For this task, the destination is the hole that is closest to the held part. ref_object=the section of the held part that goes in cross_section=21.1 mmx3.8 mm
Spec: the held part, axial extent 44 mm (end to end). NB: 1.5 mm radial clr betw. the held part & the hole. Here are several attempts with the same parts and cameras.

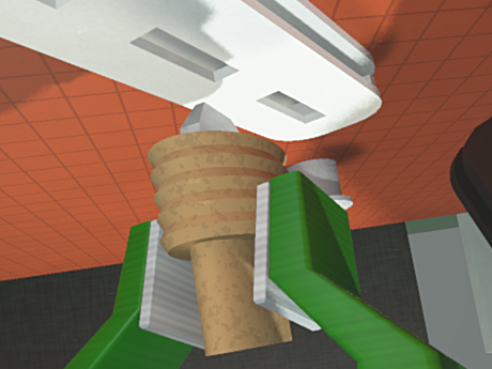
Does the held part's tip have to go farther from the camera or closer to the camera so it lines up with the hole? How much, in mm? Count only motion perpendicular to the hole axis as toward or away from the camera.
0.5 mm farther
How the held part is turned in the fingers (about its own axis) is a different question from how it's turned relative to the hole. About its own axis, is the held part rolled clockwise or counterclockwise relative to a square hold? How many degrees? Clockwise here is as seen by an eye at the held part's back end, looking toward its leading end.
10.8° clockwise
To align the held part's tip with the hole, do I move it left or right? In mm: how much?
3.0 mm left
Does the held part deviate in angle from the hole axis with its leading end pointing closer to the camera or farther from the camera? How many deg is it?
0.0°
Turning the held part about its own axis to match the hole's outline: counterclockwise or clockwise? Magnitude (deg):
10.8° counterclockwise
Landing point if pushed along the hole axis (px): [204, 54]
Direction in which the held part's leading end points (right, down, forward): [-0.17, -0.98, 0.12]

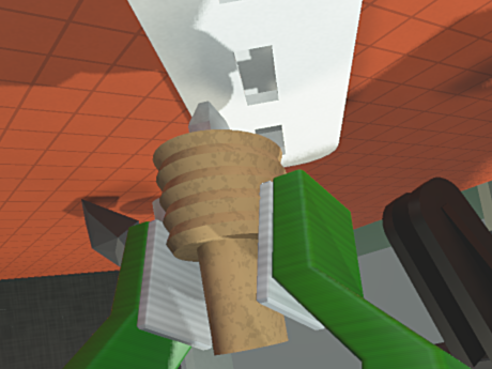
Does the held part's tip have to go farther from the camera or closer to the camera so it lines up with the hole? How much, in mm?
0.4 mm farther
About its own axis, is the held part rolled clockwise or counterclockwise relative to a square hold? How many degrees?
21.0° clockwise
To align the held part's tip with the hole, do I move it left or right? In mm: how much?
9.5 mm right
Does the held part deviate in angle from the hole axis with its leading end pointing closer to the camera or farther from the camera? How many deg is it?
0.0°
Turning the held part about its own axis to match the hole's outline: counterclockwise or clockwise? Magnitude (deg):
8.8° clockwise
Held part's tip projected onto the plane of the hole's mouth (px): [208, 85]
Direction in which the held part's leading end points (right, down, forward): [-0.18, -0.98, 0.11]

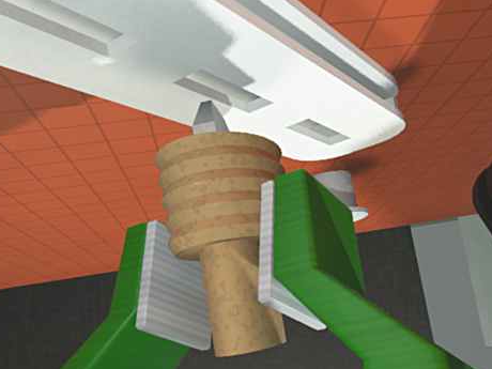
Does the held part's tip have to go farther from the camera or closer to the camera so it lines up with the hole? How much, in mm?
5.0 mm farther
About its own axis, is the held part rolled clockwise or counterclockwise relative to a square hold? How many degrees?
24.7° clockwise
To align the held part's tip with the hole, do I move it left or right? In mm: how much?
3.3 mm right
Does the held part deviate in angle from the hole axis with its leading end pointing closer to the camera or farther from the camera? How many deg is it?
1.9° closer
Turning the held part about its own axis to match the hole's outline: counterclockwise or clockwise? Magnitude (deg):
24.7° counterclockwise
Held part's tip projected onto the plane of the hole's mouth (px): [208, 85]
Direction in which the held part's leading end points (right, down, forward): [-0.17, -0.98, 0.08]

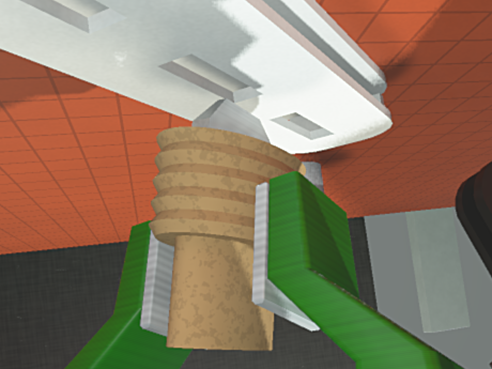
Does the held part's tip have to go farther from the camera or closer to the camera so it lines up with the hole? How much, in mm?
5.7 mm closer
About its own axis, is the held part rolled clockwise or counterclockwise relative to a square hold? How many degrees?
1.1° clockwise
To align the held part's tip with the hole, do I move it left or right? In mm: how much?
3.7 mm left
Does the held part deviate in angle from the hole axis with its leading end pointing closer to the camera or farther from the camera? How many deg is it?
3.2° farther
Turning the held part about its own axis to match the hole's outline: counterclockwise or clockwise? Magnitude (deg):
5.3° clockwise
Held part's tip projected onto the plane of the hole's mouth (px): [237, 91]
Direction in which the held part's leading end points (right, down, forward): [0.05, -0.99, 0.13]

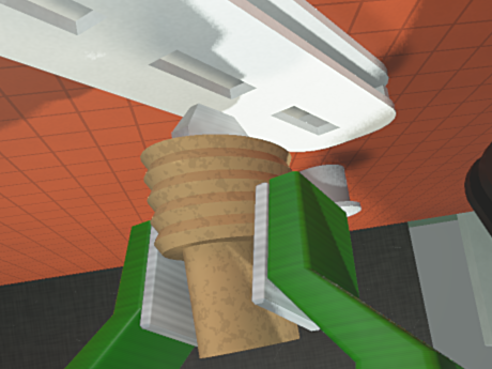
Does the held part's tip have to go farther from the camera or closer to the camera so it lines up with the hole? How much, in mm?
0.0 mm
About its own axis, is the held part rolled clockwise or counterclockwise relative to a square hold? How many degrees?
0.0°
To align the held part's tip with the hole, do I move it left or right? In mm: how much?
0.0 mm
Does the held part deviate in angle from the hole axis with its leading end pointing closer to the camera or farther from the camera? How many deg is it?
0.0°
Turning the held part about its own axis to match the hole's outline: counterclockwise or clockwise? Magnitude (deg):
0.0°
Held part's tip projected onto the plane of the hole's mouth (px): [207, 77]
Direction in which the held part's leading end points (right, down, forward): [-0.18, -0.98, 0.11]

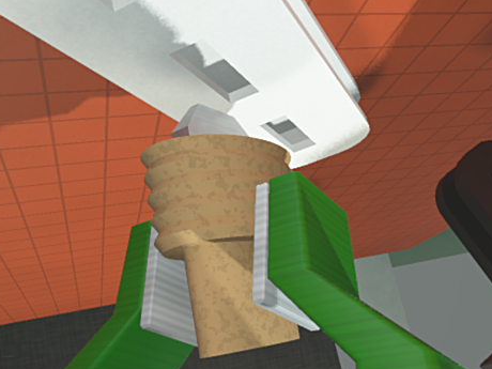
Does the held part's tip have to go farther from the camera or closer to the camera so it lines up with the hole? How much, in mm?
1.3 mm closer
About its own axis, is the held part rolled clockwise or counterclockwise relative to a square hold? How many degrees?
0.0°
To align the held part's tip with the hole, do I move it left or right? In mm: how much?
2.6 mm right
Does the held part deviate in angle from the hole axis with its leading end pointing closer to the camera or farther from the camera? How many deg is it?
3.9° closer
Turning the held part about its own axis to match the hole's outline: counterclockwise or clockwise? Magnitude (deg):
11.6° clockwise
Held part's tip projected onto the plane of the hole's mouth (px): [205, 81]
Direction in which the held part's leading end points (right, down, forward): [-0.18, -0.98, 0.11]
